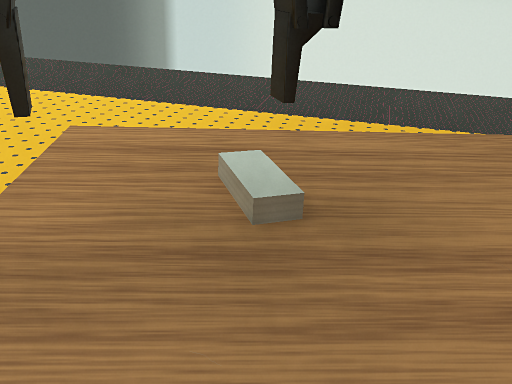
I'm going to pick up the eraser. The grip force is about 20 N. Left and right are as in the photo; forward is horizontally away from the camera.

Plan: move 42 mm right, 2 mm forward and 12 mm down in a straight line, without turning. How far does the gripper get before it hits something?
All the way
